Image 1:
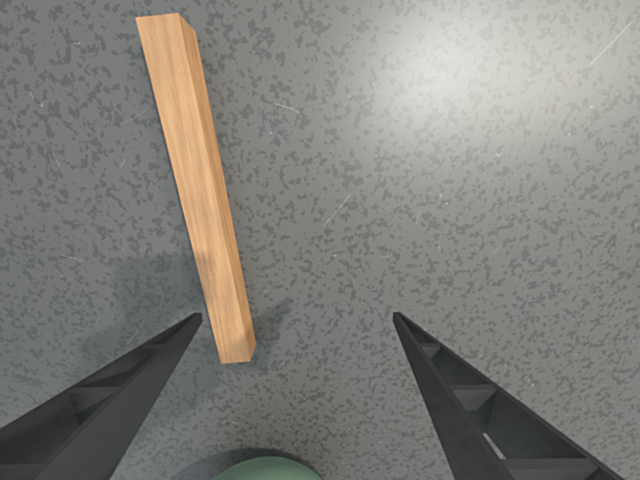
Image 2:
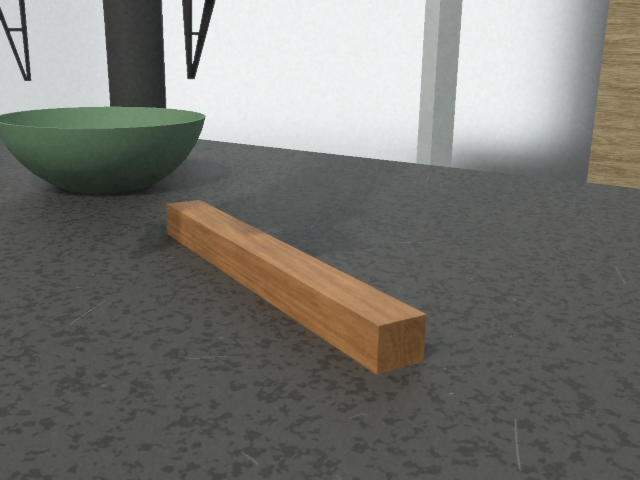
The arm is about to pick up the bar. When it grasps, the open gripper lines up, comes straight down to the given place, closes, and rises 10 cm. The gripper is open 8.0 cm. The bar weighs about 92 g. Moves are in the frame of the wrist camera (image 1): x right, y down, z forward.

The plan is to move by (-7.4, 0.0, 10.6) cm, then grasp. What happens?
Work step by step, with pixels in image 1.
Open fingertips: (172, 278) and (268, 278)
Their height above the table: 1.4 cm
Way in: clear.
The fingers overlap it by 0.9 cm from their tips.
Width at the pads: 2.6 cm
Once gripped, the pads press on it about 5° from head-on.
Weight: about 92 g
Center of mass: (209, 219), 5.1 cm horizontally from the middle of where it's gripped
The pads can hold that.
Answer: It's held firmly, and lifts cleanly.

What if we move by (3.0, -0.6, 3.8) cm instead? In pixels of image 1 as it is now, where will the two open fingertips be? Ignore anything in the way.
(286, 286) and (425, 286)

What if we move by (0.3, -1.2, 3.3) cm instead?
(236, 277) and (380, 277)

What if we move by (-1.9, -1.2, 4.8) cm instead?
(208, 272) and (339, 272)

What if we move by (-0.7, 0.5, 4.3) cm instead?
(224, 302) and (360, 302)

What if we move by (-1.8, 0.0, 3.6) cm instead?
(199, 297) and (342, 297)

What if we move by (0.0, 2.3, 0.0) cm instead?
(202, 373) and (392, 371)

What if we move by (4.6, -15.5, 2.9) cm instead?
(313, 9) and (461, 11)
